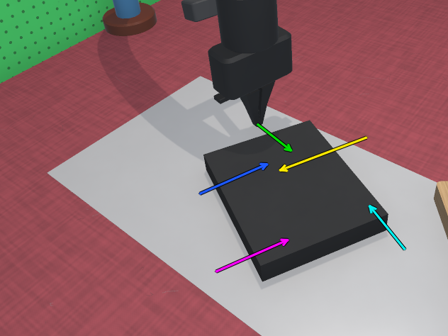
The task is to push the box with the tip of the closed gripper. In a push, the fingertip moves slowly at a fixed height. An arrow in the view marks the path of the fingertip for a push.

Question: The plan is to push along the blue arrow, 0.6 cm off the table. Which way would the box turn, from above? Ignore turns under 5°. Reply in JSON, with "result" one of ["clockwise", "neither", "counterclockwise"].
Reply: {"result": "clockwise"}
